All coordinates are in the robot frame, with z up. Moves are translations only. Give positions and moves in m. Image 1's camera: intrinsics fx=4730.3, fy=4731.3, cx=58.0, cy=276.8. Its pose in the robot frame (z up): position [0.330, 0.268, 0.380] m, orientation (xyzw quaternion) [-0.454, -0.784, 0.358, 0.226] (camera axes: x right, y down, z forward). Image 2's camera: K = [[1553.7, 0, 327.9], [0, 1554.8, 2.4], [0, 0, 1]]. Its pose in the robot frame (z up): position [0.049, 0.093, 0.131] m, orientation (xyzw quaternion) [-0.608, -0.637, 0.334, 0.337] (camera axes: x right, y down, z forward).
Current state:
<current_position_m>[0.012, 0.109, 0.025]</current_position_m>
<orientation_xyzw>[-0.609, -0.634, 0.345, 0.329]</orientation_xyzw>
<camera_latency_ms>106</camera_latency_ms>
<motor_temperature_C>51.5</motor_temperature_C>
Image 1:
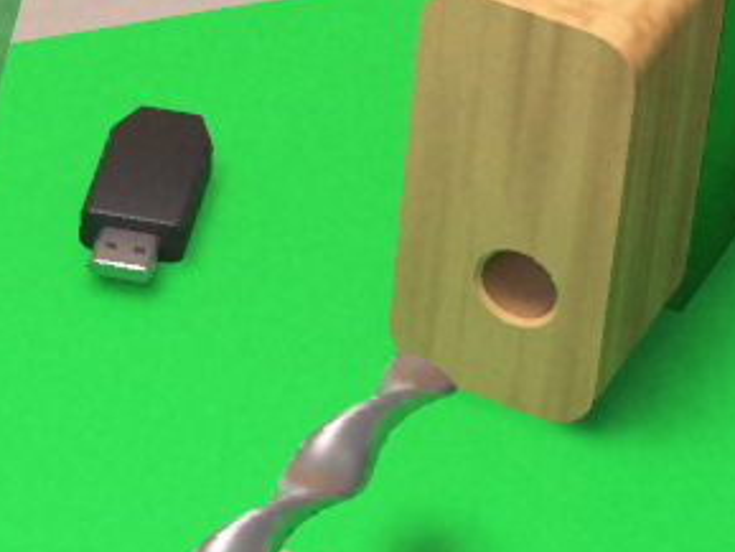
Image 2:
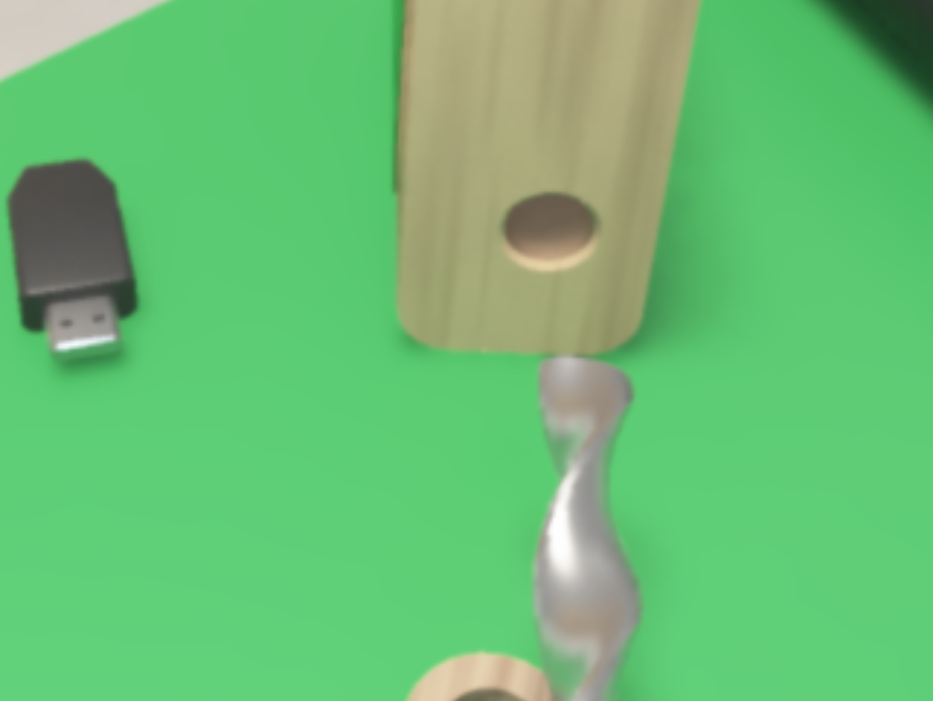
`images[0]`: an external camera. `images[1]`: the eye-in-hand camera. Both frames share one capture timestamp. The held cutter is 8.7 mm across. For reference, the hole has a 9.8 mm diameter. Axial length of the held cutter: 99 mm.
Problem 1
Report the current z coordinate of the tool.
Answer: 0.025 m
